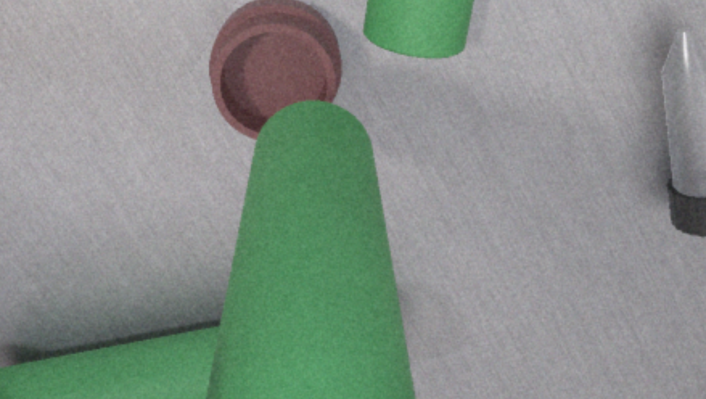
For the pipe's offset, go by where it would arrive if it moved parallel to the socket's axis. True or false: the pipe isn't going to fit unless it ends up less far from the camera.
True

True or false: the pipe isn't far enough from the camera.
False

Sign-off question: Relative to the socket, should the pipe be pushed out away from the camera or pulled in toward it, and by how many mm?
In toward the camera, 7.9 mm

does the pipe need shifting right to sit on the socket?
no

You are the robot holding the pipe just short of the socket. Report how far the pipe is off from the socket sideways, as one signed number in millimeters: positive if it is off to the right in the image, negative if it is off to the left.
+9.6 mm

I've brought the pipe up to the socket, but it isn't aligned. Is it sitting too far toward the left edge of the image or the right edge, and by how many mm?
The right edge, 9.6 mm
